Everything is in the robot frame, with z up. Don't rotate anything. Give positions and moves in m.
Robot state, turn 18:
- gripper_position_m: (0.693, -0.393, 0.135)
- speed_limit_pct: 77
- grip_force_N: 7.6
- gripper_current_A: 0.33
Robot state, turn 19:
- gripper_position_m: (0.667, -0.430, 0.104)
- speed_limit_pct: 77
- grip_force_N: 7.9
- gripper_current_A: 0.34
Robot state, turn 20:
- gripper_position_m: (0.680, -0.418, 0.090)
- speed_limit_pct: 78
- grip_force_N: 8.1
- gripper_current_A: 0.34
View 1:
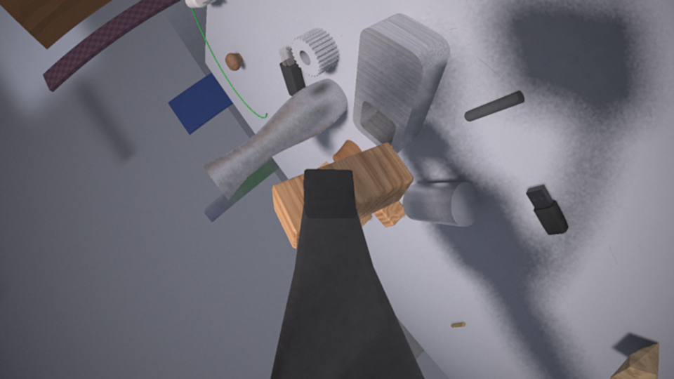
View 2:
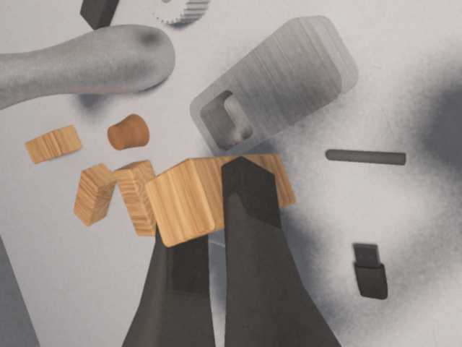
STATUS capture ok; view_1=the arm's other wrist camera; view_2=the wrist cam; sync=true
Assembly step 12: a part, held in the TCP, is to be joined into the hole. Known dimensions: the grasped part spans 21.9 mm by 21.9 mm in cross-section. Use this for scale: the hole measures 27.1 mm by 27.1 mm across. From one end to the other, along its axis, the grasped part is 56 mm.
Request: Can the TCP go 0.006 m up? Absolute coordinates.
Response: (0.680, -0.418, 0.096)
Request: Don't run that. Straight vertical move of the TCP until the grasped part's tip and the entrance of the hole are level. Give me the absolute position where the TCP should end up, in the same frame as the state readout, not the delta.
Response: (0.680, -0.418, 0.058)
